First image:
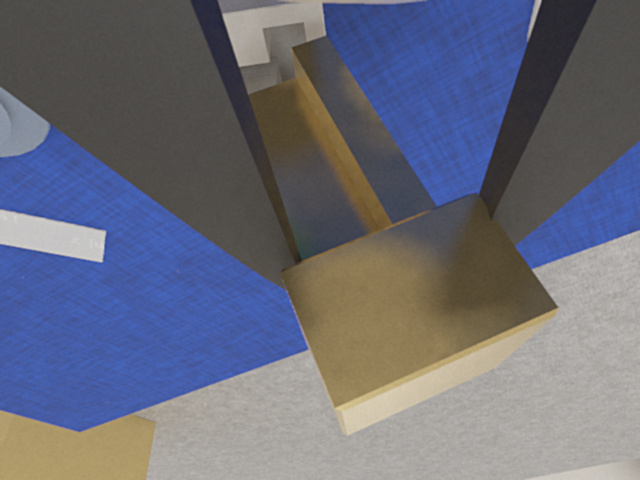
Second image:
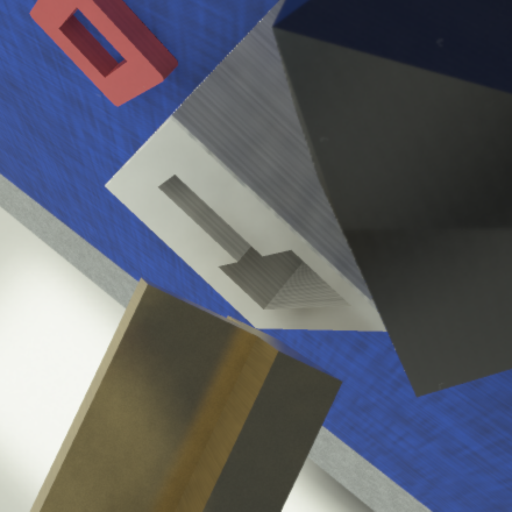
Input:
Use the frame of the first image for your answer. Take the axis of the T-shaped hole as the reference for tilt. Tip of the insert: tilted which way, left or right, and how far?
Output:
20° to the left

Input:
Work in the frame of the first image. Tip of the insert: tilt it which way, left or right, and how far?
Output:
20° to the right

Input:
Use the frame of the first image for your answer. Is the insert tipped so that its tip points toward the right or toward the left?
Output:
Its tip points toward the left.

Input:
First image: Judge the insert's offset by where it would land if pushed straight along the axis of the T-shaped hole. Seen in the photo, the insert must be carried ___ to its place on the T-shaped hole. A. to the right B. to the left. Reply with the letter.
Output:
B

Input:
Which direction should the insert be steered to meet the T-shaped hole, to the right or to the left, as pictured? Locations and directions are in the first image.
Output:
It should be steered to the left.

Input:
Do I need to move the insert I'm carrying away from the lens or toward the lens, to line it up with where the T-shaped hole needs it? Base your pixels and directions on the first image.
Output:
I need to move it away from the lens.

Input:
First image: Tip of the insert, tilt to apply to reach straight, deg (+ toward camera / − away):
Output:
-8°

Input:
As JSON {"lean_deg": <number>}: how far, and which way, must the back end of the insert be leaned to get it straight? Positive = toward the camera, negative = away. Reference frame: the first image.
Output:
{"lean_deg": 8}
